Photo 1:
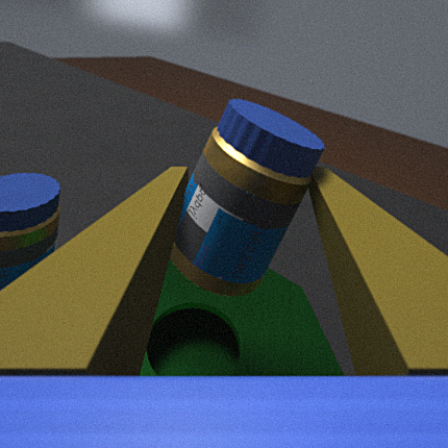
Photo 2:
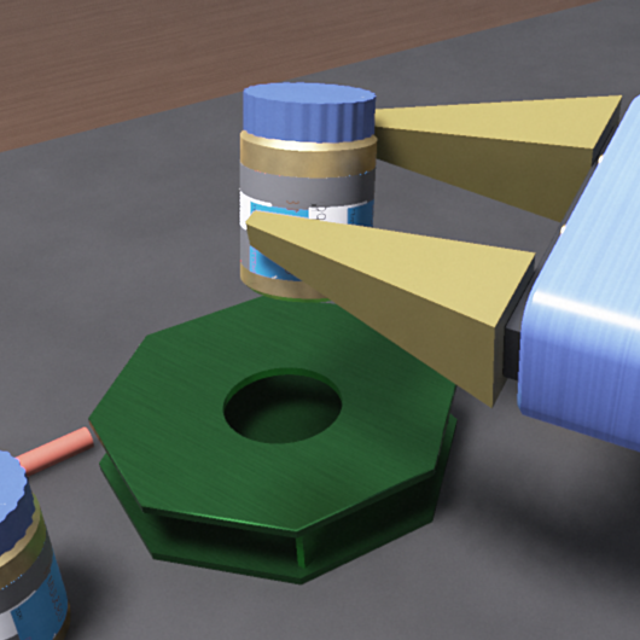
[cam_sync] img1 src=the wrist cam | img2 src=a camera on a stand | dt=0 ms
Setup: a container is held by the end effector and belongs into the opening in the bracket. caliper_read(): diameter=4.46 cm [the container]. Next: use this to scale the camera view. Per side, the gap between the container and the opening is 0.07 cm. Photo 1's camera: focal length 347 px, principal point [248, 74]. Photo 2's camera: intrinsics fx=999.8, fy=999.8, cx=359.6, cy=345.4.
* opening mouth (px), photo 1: [194, 341]
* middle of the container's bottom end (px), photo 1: [212, 255]
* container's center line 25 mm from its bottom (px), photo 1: [237, 205]
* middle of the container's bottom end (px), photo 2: [305, 282]
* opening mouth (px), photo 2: [282, 403]
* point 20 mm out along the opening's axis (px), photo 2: [279, 362]
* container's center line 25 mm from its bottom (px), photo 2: [307, 211]
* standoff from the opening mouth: 59 mm
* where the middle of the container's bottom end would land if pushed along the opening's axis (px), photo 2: [314, 413]
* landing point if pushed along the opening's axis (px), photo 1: [191, 369]

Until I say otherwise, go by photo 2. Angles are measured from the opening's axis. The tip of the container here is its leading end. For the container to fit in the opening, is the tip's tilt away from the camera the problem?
No

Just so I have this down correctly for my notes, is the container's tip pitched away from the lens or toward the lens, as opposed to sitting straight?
Toward

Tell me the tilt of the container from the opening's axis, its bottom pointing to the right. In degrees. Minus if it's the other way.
-5

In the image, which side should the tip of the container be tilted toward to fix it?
Right

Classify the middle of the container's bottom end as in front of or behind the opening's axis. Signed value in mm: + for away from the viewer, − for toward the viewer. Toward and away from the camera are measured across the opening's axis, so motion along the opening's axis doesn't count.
-7

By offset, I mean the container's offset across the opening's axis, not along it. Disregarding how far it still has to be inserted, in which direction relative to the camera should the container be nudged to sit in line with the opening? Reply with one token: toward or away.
away
